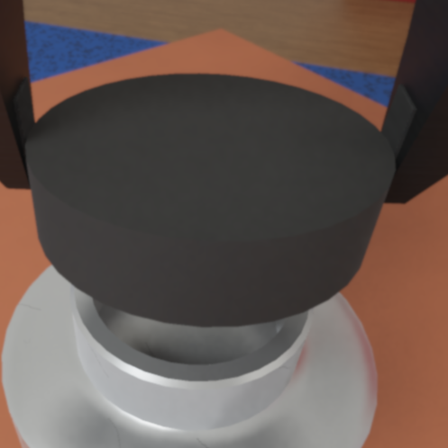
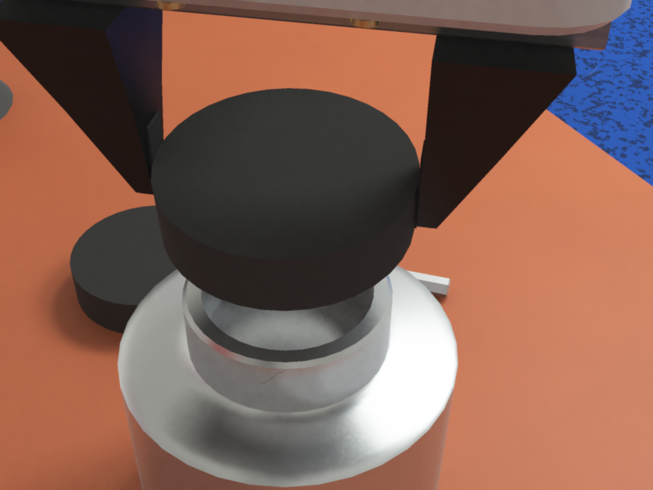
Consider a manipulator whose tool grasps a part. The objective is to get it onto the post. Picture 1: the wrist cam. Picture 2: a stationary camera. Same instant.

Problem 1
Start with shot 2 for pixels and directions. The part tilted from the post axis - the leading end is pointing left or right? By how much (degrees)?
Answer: right, 1°
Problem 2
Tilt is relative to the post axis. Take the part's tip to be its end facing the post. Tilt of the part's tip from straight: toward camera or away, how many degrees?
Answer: Away, 5°
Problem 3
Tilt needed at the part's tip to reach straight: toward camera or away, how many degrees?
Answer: Toward, 5°
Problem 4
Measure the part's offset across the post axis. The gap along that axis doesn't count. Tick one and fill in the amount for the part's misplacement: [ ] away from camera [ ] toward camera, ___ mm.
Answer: Away from camera, 1.8 mm
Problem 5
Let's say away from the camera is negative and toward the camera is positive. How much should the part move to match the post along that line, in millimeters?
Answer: +1.8 mm
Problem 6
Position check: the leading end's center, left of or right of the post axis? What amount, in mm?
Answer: right, 0.4 mm
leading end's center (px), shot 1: [196, 213]
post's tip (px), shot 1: [189, 282]
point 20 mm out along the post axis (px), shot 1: [196, 205]
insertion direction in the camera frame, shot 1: [0.03, 0.71, 0.71]
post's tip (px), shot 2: [287, 287]
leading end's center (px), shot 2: [288, 216]
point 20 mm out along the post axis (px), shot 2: [286, 220]
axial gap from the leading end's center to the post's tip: 19.7 mm
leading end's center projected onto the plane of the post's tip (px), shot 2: [289, 282]
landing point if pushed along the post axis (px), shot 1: [189, 289]
